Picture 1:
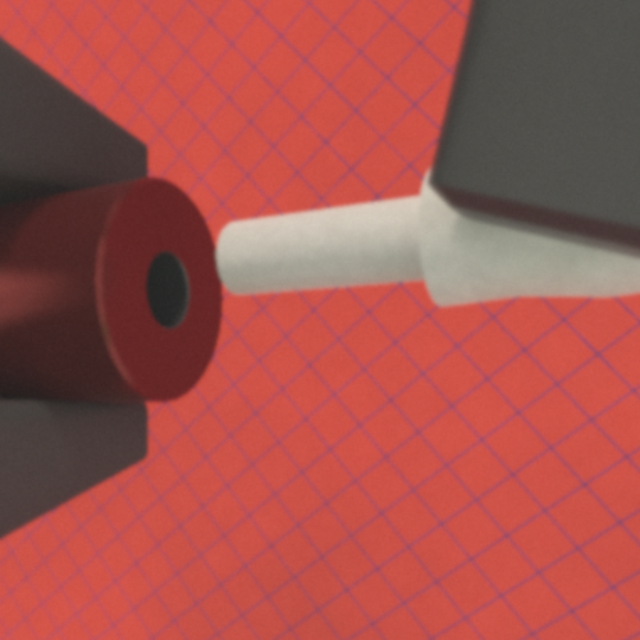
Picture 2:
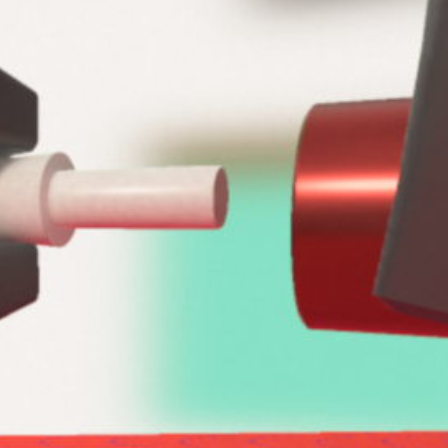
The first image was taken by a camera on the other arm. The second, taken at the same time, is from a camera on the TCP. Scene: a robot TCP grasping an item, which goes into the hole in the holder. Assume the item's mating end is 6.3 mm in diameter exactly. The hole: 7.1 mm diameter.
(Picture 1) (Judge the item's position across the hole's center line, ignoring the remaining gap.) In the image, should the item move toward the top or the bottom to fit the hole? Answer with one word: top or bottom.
bottom
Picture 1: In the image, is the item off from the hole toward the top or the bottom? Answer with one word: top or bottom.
top
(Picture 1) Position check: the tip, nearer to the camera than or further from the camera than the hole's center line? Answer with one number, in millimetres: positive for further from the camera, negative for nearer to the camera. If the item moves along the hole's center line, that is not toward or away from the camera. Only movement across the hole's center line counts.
-1.5
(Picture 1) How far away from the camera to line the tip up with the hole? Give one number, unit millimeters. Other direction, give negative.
+1.5
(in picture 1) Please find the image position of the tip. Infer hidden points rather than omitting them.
(234, 259)
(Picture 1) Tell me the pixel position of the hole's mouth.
(168, 290)
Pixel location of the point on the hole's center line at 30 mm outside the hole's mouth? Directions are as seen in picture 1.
(514, 259)
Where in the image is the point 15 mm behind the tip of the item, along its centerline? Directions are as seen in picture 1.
(408, 239)
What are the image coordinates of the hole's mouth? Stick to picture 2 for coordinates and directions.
(310, 217)
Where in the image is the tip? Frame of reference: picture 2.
(221, 197)
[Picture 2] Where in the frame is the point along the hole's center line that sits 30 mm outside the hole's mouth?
(30, 218)
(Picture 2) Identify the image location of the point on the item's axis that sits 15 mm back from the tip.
(80, 199)
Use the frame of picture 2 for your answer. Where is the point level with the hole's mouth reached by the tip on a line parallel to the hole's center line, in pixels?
(308, 196)
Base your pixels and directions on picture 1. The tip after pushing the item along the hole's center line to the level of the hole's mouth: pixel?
(157, 267)
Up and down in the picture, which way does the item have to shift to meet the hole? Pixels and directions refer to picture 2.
Down
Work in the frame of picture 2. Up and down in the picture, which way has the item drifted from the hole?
Up
